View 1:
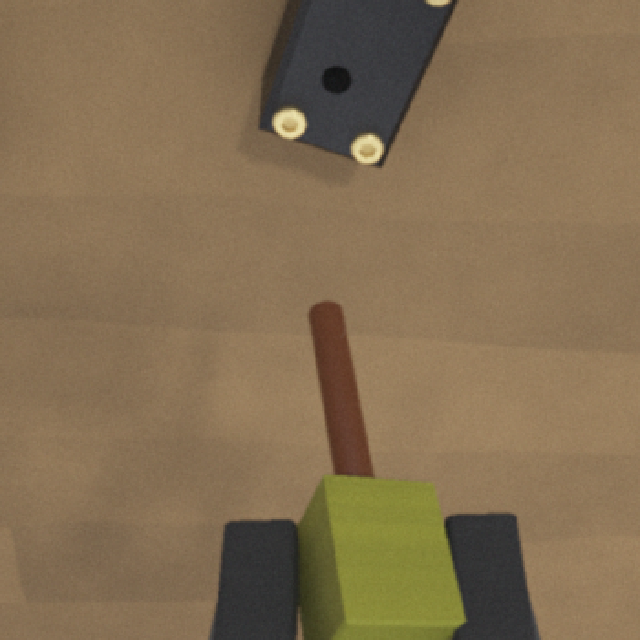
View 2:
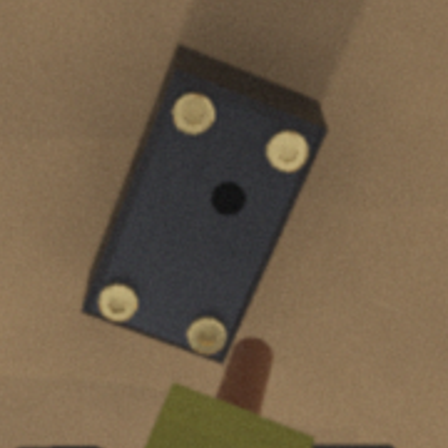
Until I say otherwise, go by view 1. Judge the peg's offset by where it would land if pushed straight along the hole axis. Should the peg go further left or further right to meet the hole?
right
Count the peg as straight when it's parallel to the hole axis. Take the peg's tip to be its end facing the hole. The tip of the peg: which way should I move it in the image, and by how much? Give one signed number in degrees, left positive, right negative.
-8°
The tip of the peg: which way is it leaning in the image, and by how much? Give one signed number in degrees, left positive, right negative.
8°
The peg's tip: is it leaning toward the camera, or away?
toward
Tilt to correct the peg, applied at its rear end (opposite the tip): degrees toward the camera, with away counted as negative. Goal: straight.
4°
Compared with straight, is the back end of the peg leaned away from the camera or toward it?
Away from the camera
